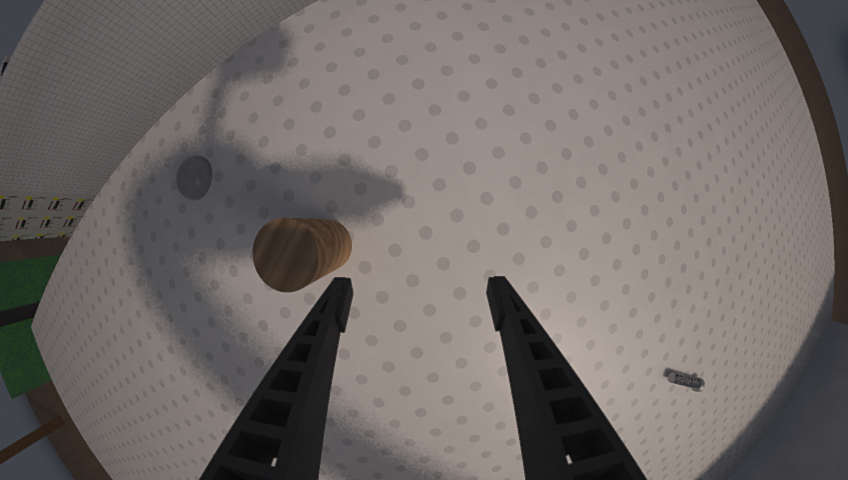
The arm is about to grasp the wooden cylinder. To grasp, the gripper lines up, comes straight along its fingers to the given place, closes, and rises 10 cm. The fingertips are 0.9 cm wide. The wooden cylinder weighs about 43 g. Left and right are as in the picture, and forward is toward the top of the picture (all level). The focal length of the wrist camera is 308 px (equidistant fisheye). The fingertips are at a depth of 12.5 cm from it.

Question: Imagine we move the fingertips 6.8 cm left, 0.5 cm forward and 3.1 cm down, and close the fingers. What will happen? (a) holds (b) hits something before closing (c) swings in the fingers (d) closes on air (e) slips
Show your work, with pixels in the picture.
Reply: Open fingertips: (250, 261) and (343, 263)
Their height above the table: 5.2 cm
Way in: clear.
The fingers overlap it by 2.3 cm from their tips.
Width at the pads: 3.4 cm
Once gripped, the pads press on it about 10° from head-on.
Weight: about 43 g
Center of mass: (309, 249)
The pads can hold that.
Answer: a
